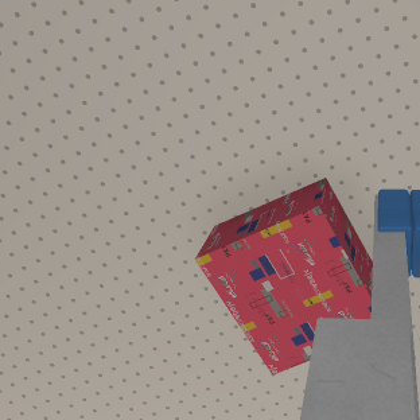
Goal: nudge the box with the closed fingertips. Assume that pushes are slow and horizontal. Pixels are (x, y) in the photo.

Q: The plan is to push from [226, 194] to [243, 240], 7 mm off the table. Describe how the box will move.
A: It slides, and turns counterclockwise by about 10° (seen from above).
